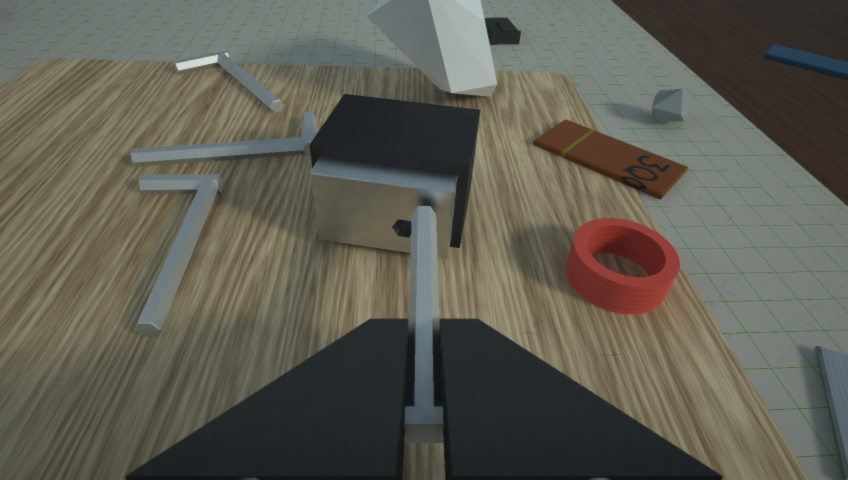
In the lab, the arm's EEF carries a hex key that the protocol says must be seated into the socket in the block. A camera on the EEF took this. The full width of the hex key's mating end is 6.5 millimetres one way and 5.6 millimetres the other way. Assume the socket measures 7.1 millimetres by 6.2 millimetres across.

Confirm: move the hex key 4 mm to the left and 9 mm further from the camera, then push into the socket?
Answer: No. Swing the hex key's rear end 8.8° to the left and 5.8° further from the camera, pivoting on its tip. Roll it 2.7° clockwise, as seen from its rear end. Then make that move, and guide it straight in.
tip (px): (423, 213)
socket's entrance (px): (403, 228)
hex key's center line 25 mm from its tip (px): (423, 275)
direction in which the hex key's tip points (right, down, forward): [0.00, -0.61, 0.79]
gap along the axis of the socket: 2 mm
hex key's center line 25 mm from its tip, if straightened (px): (405, 279)
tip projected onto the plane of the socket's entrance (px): (425, 208)
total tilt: 10.5°
